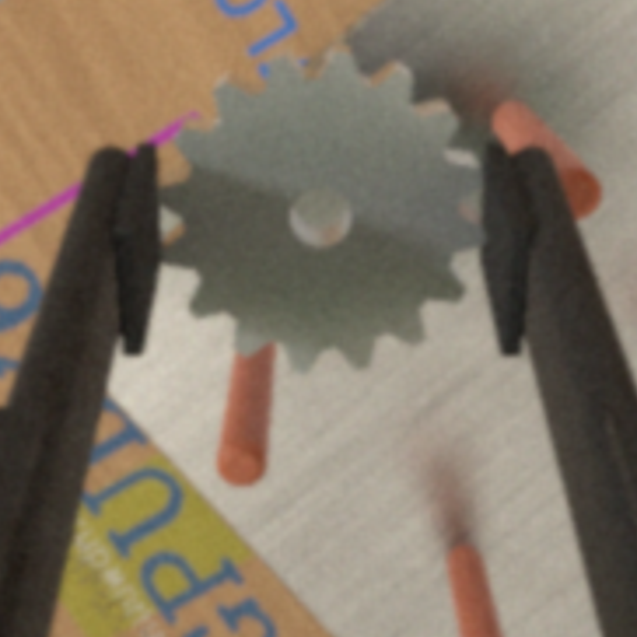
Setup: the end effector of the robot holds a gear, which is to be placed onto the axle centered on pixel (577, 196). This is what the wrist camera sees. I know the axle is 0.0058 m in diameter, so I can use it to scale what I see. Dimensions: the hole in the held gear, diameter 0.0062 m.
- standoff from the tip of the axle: 0.2 mm
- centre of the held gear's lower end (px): (320, 200)

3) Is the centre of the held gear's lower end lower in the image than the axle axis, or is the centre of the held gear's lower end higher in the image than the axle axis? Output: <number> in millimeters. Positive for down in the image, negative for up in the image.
0.4

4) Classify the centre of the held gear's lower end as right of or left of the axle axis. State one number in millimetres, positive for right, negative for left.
-27.4

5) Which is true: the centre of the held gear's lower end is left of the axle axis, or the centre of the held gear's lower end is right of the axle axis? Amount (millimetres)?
27.4 mm left
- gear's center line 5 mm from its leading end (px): (320, 210)
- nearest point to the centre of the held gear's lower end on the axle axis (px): (577, 196)
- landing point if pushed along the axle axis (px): (320, 199)
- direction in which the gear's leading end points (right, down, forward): [0.00, -0.20, 0.98]
